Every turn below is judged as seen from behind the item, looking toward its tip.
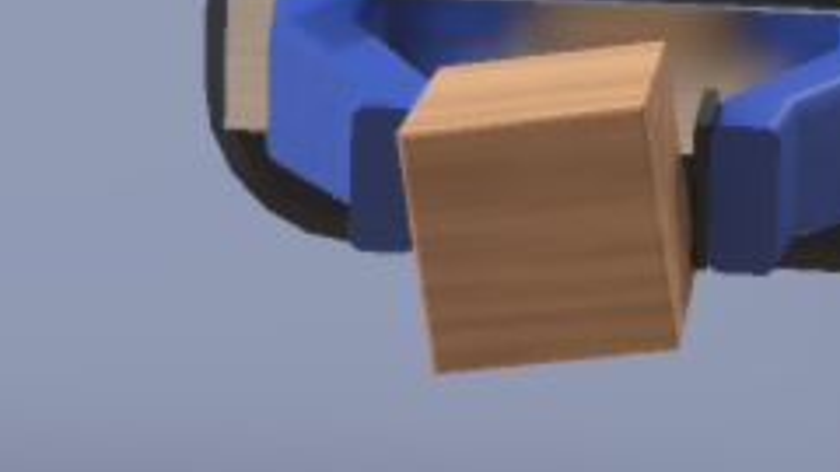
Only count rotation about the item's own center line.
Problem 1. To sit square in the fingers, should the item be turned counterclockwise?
yes
